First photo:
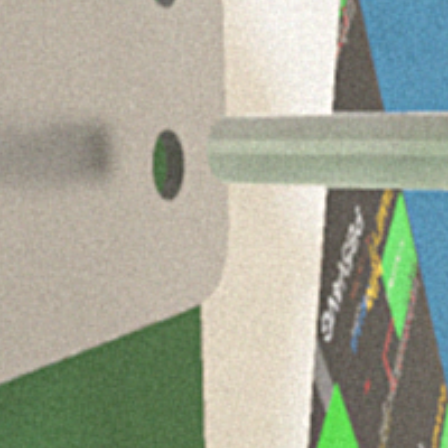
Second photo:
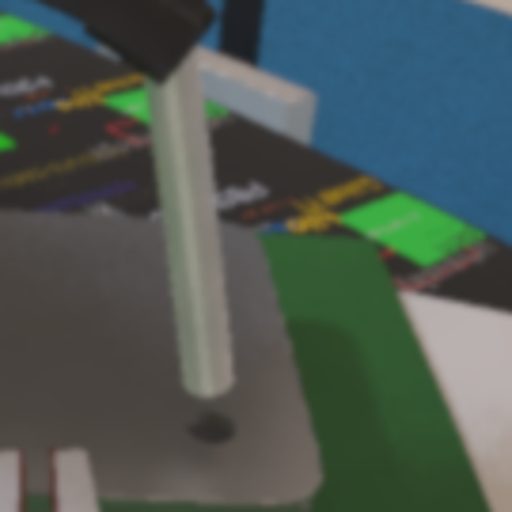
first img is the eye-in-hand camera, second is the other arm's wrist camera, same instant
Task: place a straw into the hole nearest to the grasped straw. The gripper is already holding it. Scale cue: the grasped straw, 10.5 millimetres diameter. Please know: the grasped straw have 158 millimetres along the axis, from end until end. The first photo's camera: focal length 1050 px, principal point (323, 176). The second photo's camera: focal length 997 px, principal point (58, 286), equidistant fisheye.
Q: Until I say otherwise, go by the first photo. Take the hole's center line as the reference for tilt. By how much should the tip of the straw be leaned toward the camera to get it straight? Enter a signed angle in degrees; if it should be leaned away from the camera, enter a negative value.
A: 11.8°
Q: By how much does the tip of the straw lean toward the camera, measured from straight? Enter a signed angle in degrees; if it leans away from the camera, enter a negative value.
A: -11.8°
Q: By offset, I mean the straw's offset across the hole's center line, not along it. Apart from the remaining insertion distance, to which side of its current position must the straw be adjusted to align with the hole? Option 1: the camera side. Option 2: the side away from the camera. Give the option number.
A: 2
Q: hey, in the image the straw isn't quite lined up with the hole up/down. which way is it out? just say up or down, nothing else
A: up
